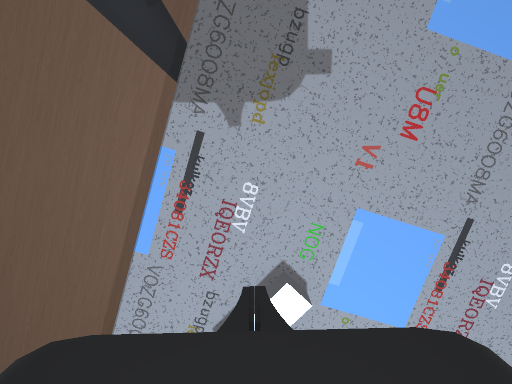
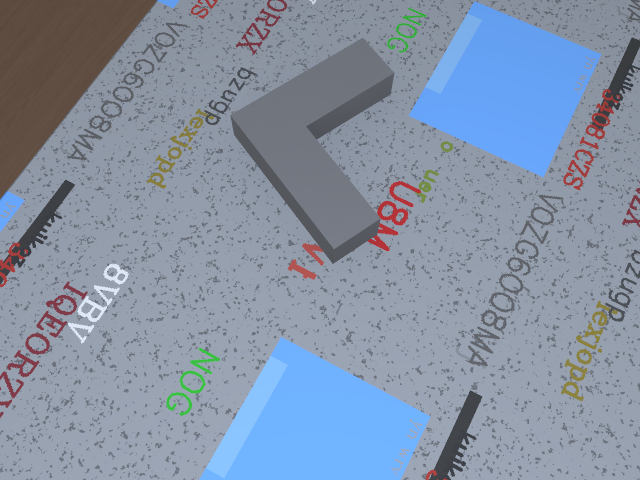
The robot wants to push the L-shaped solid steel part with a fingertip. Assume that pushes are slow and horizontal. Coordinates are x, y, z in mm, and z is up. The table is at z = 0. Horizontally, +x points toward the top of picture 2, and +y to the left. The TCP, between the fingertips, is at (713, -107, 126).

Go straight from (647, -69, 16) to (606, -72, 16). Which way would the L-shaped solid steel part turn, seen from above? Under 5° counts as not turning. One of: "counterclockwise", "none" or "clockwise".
counterclockwise
